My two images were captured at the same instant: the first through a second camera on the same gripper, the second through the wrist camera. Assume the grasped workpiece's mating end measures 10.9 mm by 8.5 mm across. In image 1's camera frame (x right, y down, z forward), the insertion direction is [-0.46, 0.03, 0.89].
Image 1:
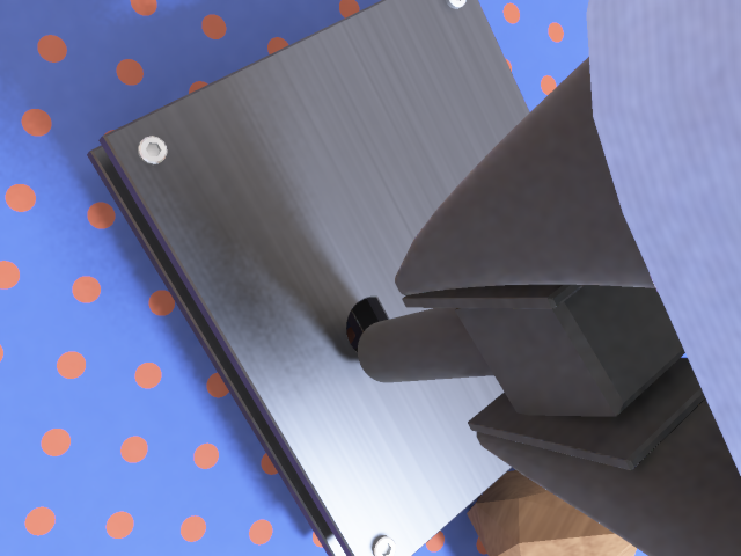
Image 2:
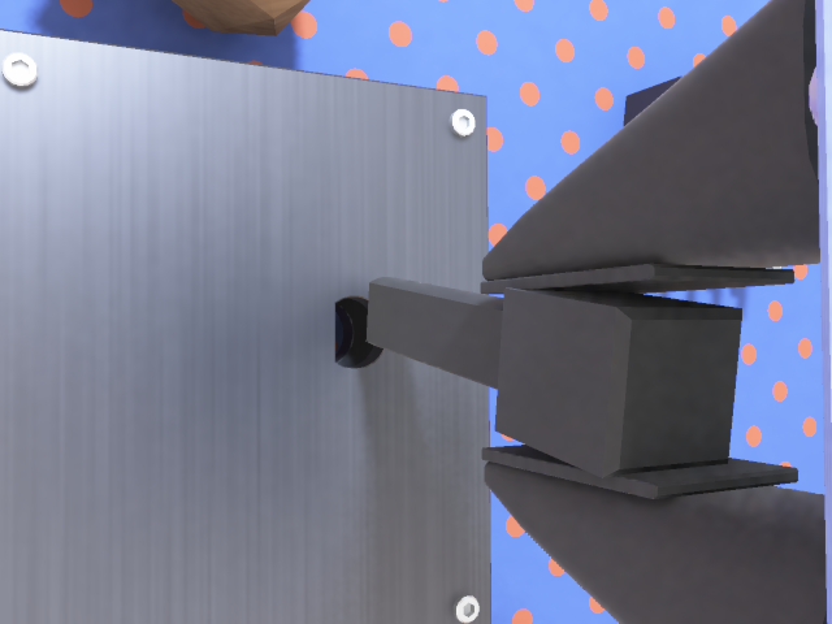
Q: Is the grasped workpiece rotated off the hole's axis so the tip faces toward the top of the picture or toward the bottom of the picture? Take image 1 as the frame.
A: Down
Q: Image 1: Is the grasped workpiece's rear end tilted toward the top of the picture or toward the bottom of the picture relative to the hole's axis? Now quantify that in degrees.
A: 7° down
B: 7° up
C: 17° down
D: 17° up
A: B
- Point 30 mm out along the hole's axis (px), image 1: (467, 333)
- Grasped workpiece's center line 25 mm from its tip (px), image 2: (466, 333)
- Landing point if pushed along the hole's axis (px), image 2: (370, 312)
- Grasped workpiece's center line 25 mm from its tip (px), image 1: (452, 341)
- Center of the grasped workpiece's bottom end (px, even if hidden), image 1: (384, 352)
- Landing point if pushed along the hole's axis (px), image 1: (371, 350)
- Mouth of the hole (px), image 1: (374, 327)
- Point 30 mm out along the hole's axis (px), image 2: (448, 331)
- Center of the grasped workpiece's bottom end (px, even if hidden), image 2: (384, 311)
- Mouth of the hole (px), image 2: (355, 332)
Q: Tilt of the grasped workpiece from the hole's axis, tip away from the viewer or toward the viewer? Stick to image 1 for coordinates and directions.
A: Away
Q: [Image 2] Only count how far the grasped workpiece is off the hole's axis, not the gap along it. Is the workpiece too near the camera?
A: No
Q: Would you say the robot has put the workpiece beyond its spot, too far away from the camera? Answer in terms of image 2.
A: Yes
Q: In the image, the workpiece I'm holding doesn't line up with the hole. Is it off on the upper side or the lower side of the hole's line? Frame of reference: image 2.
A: upper
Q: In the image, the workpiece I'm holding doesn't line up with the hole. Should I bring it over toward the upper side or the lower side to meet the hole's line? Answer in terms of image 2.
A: lower
